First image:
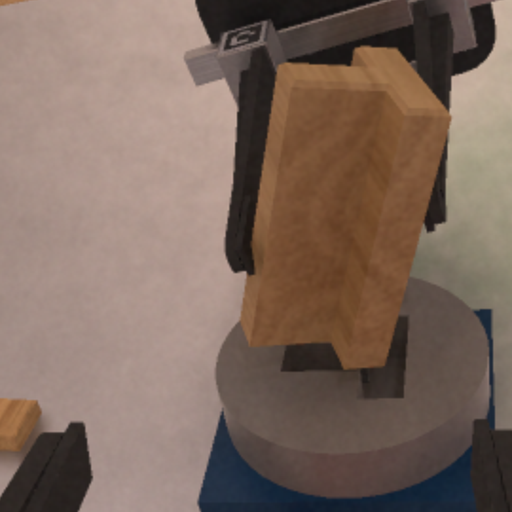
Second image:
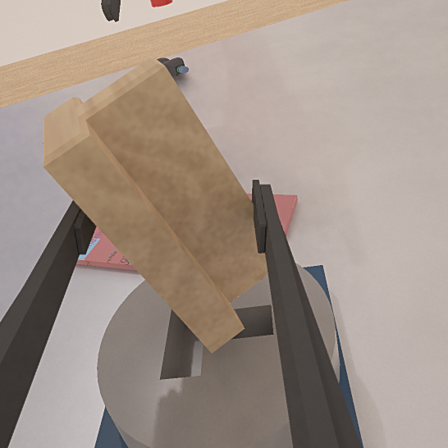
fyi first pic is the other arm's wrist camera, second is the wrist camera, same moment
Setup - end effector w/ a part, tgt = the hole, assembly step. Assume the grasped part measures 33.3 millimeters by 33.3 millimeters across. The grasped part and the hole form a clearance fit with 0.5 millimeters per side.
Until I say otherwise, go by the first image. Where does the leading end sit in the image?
[304, 333]
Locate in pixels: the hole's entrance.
[344, 356]
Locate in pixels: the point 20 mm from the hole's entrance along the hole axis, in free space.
[336, 299]
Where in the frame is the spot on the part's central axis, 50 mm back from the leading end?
[338, 168]
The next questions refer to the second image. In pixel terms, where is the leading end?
[239, 284]
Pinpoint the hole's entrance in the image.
[219, 325]
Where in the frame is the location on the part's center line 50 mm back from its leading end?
[153, 168]
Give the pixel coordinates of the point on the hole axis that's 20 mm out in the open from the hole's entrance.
[205, 280]
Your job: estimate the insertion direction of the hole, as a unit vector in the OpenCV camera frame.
[0.20, 0.86, 0.48]
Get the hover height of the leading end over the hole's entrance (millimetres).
12 mm
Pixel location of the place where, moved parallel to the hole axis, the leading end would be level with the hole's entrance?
[246, 311]
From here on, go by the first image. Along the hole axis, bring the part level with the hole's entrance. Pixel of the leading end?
[310, 367]
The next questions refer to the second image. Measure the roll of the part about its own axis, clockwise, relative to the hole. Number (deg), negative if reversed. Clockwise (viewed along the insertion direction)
-24
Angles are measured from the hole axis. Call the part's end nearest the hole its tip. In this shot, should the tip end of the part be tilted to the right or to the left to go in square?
It should be tilted to the left.
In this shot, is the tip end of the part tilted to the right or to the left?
It's tilted to the right.
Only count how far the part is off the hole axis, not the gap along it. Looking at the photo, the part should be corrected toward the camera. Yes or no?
Yes
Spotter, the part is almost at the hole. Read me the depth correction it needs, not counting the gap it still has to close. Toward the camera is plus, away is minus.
+2 mm
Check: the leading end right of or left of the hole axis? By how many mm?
Right, 10 mm
